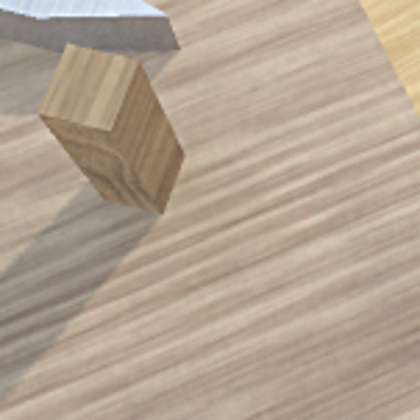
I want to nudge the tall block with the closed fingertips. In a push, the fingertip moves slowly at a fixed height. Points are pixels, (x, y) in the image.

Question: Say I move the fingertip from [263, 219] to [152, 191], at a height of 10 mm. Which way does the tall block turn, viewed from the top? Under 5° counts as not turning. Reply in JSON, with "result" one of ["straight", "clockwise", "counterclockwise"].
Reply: {"result": "clockwise"}
